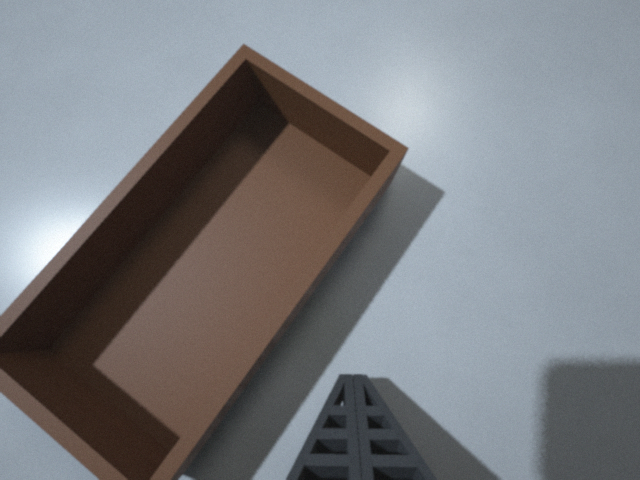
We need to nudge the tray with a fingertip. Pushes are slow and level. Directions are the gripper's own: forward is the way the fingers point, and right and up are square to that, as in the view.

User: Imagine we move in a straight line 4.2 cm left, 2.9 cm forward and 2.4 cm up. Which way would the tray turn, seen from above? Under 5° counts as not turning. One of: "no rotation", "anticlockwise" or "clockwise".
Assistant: no rotation

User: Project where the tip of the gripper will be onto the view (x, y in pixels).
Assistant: [220, 257]
